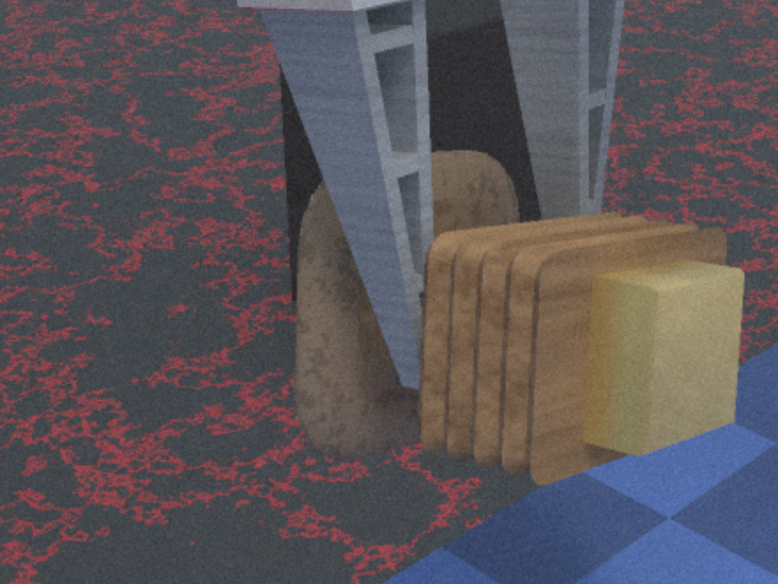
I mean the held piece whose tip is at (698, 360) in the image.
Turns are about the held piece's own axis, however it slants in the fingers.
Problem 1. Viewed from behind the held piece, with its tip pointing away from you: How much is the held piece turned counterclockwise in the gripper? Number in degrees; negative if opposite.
12

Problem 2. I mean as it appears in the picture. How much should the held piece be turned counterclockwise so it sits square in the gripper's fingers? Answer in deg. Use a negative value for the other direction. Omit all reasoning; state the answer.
12

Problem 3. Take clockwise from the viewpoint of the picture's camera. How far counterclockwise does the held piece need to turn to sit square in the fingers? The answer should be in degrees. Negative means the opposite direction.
12

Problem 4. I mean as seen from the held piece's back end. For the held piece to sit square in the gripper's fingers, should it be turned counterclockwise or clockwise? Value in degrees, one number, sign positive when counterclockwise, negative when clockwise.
-12

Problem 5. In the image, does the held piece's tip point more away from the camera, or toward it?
Toward
